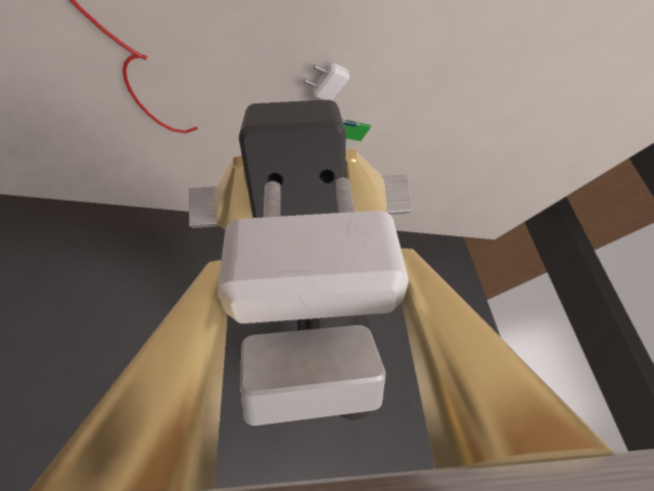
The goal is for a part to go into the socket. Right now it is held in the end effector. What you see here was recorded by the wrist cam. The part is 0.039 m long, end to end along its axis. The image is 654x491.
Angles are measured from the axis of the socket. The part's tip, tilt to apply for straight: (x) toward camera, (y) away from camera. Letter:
y
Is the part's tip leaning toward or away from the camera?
It's leaning toward the camera.
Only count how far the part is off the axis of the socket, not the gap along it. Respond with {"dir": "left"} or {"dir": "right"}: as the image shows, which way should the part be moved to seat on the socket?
{"dir": "left"}
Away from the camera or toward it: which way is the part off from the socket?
toward
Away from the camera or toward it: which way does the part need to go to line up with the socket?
away
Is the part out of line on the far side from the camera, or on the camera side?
On the camera side, 16 mm.
